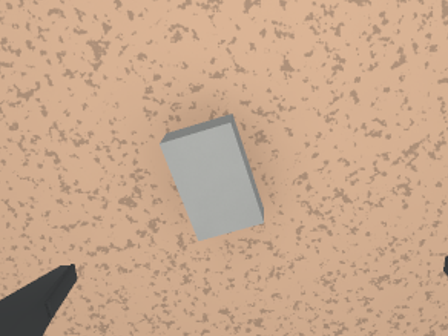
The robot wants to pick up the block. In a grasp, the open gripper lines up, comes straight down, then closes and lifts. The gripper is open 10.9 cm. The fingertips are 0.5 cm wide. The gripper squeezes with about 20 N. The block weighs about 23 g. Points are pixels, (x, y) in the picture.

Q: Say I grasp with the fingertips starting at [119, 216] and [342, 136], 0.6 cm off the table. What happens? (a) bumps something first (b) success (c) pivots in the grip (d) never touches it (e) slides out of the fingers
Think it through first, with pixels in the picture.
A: Way in: clear.
The fingers overlap it by 1.1 cm from their tips.
Width at the pads: 3.1 cm
Once gripped, the pads press on it head-on.
Weight: about 23 g
Center of mass: [215, 178], 0.3 cm horizontally from the middle of where it's gripped
The pads can hold that.
Answer: b
